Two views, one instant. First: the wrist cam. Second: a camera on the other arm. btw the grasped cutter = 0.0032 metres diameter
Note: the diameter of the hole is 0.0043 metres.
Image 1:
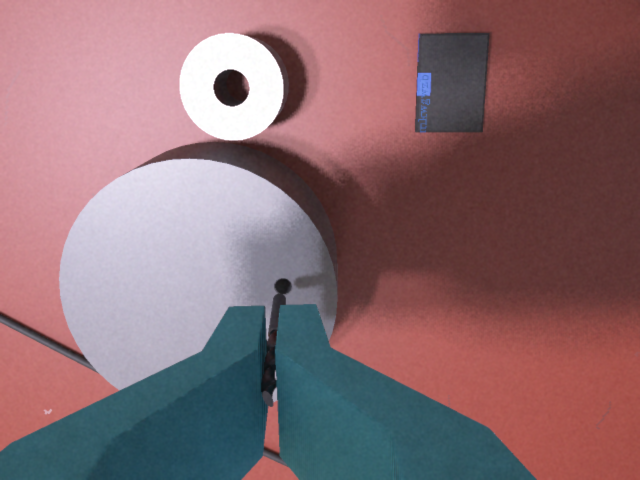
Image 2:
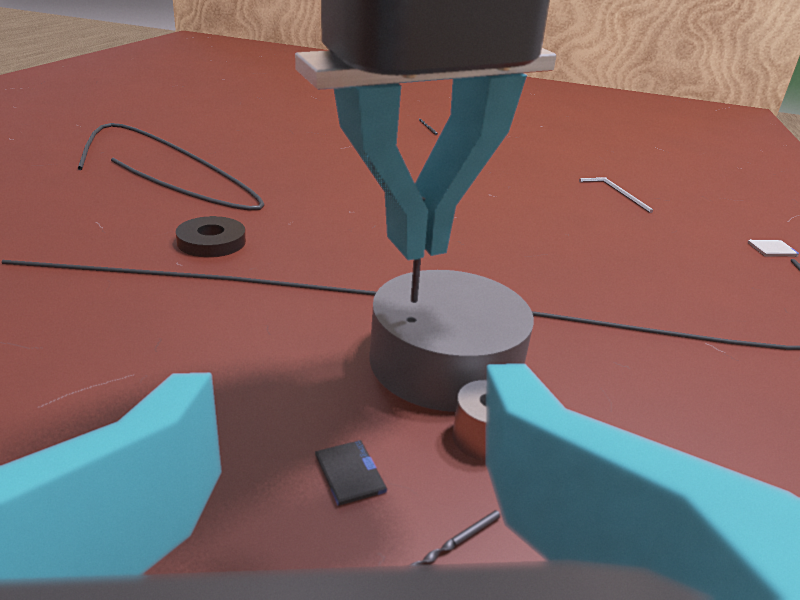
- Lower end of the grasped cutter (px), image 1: (279, 299)
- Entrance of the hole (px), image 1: (283, 286)
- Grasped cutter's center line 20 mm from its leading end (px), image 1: (275, 332)
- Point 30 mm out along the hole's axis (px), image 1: (271, 339)
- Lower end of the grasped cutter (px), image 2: (414, 301)
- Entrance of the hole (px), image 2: (411, 319)
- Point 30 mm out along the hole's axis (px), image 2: (417, 257)
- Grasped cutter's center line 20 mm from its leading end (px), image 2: (417, 260)
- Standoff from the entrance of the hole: 9 mm
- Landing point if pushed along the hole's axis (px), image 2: (412, 320)
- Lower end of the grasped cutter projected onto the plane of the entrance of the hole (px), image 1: (282, 284)
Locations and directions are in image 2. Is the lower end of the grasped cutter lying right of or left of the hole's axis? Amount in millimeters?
0 mm
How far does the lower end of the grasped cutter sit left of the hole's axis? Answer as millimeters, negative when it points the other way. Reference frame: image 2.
0
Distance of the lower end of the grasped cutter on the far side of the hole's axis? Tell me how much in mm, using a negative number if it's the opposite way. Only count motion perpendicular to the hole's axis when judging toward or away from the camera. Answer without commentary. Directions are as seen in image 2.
0
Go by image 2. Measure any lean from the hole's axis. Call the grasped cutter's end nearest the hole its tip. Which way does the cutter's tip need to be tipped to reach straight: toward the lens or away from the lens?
Toward the lens, by 3.6°.
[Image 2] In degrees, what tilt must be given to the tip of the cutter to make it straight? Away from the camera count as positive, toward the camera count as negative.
-3.6°
